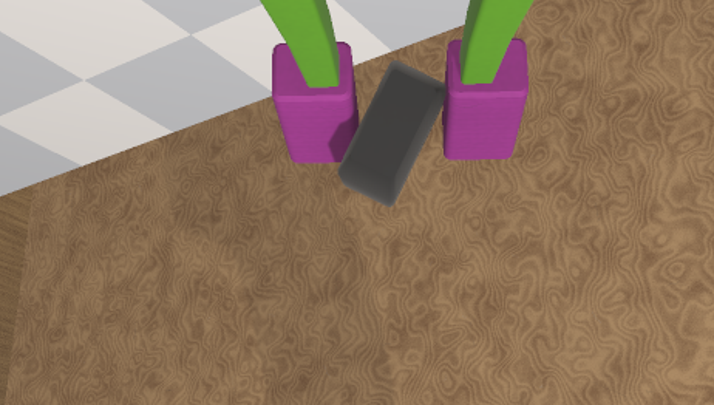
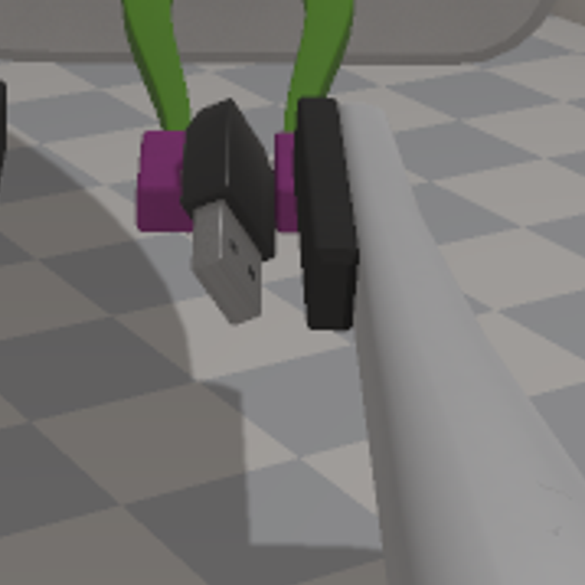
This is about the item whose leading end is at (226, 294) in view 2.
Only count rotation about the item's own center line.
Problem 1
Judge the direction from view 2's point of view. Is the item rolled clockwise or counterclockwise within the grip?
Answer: Counterclockwise
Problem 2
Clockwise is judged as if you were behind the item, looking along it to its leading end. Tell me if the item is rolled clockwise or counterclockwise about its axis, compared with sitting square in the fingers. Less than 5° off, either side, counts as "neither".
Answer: Clockwise
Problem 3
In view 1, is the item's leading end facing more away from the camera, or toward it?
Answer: Away
